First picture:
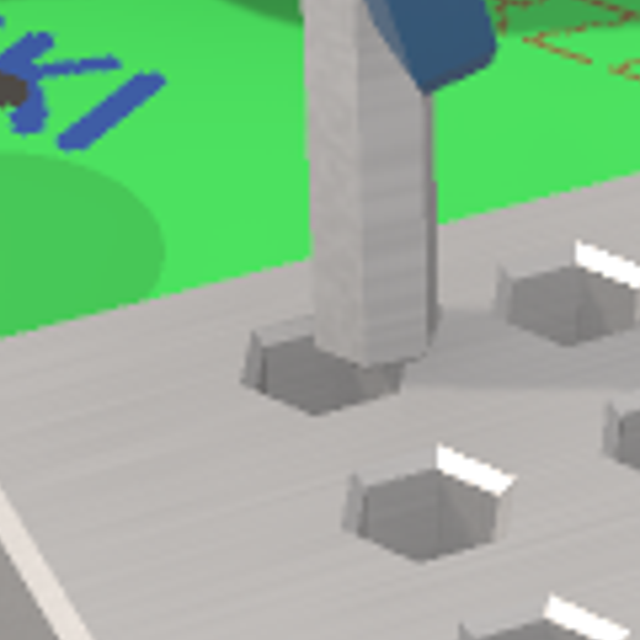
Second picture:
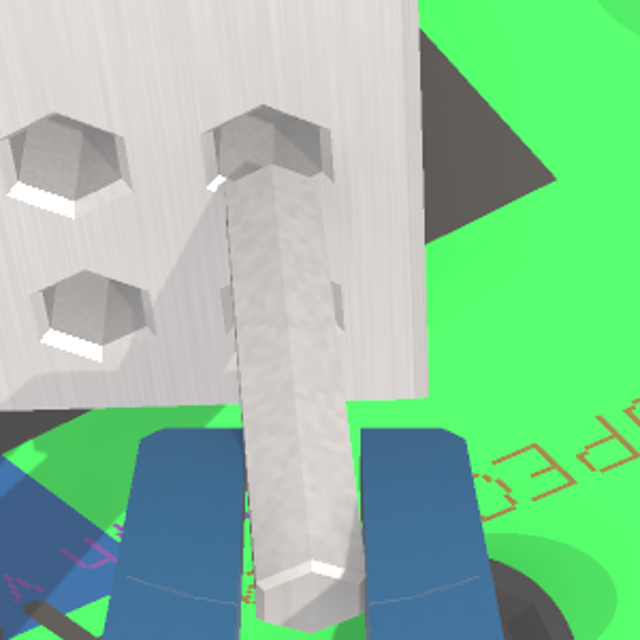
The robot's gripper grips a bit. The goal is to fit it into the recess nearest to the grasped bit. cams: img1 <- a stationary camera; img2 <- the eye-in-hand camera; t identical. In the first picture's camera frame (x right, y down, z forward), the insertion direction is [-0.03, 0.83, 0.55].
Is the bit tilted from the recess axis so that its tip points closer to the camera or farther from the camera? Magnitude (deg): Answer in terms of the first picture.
closer, 5°
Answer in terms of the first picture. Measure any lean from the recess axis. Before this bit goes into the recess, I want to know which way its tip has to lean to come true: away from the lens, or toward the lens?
Away from the lens
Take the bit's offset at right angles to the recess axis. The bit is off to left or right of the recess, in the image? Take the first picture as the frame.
Right
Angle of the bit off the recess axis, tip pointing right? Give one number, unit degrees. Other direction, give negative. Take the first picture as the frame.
1
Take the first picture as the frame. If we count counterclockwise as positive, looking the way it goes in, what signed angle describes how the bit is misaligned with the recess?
-4°
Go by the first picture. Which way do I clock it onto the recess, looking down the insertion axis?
Counterclockwise
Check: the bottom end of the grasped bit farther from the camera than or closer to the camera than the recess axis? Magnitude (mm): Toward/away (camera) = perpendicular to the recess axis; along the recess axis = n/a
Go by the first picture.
farther, 1.2 mm
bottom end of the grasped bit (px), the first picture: [377, 340]
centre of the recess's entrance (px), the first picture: [325, 361]
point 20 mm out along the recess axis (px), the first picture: [320, 34]
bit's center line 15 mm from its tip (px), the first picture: [369, 84]
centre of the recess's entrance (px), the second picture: [267, 159]
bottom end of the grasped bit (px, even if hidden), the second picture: [271, 197]
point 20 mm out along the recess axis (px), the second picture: [259, 404]
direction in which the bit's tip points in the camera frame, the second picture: [-0.08, -0.70, 0.71]
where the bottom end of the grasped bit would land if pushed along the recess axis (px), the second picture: [271, 192]
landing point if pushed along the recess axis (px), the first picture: [377, 346]
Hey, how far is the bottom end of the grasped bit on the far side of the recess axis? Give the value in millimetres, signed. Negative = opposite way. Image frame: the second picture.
2.9
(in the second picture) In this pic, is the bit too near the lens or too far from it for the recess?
Too far
